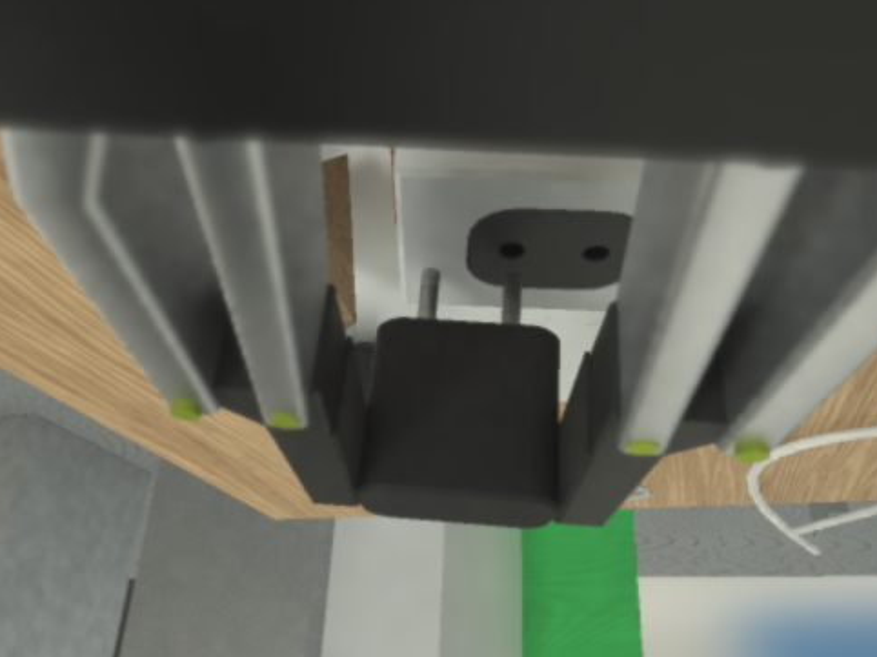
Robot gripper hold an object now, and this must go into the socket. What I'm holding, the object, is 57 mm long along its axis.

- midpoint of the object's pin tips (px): (471, 274)
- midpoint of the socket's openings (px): (553, 252)
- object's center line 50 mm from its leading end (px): (457, 478)
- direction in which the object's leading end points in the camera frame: [0.10, -0.89, 0.45]
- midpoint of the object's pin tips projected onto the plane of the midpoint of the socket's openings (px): (472, 264)
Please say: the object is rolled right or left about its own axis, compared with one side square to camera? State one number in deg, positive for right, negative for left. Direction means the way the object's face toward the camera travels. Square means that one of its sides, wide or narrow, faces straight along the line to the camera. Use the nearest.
0
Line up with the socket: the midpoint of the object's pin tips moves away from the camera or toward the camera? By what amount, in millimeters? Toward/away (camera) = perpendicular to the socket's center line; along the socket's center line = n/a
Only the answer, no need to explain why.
toward, 4.1 mm
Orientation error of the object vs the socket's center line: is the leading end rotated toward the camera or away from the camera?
away
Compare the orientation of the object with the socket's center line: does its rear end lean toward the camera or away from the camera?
toward
